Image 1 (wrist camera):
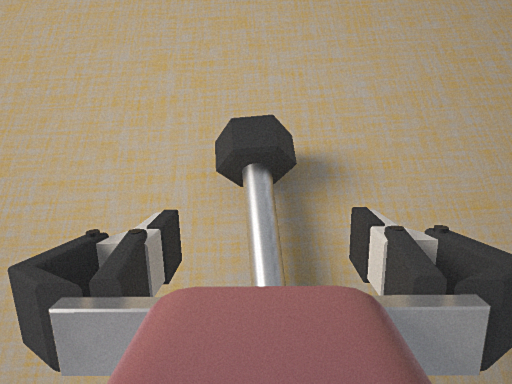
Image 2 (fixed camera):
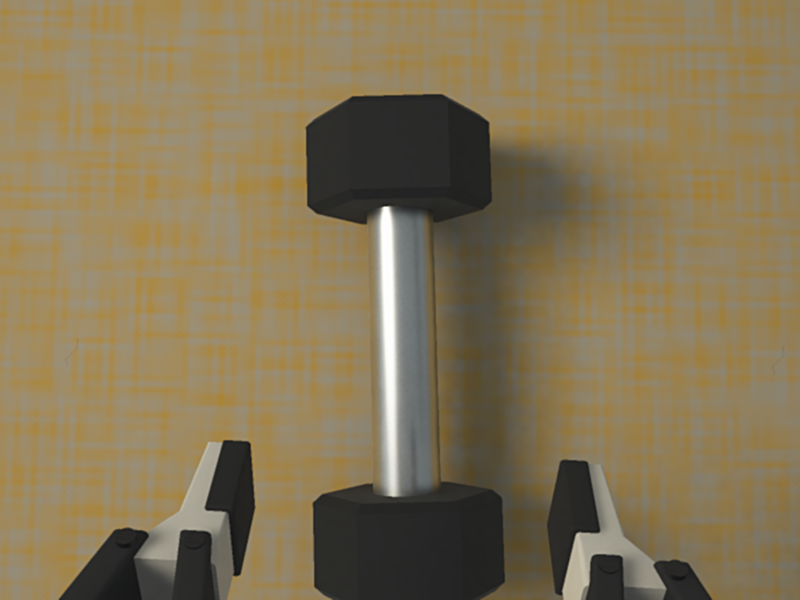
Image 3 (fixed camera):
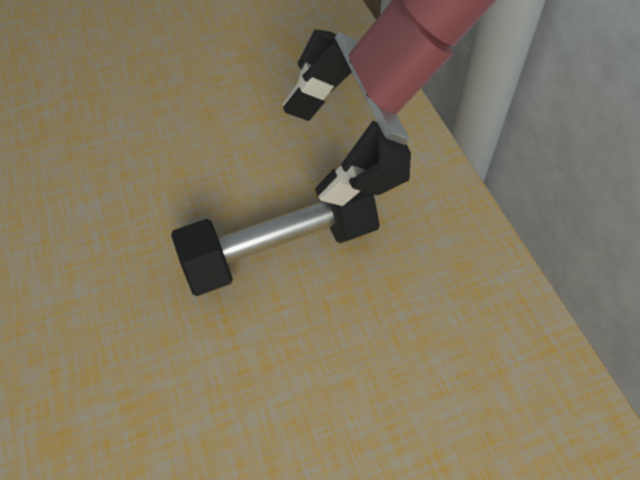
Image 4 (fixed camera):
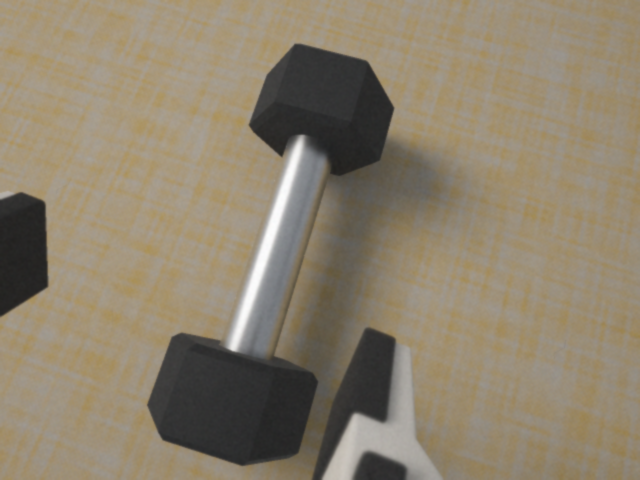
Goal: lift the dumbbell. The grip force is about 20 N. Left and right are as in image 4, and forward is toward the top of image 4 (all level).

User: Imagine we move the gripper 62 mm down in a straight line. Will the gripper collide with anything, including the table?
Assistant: No.
